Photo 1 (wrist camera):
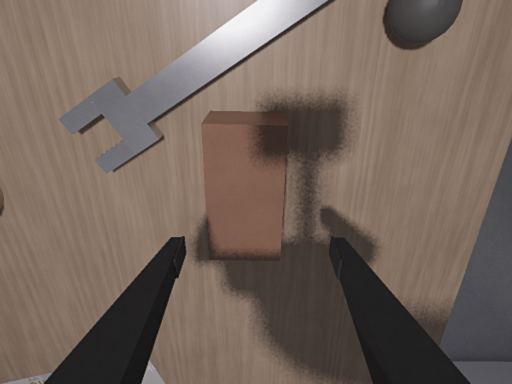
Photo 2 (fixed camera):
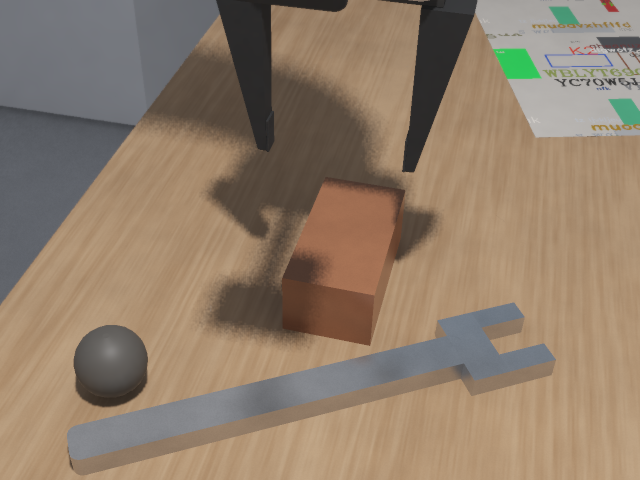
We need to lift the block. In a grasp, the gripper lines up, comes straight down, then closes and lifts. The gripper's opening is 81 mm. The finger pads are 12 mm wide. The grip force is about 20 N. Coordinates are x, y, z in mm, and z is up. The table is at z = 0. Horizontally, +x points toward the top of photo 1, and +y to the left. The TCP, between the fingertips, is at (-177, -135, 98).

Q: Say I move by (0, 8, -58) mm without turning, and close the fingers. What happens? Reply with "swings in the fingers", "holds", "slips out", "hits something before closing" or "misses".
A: holds

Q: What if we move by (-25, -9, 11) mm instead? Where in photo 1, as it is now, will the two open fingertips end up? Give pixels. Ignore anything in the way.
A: (201, 292) and (344, 293)

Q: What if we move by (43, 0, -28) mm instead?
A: (188, 156) and (326, 156)
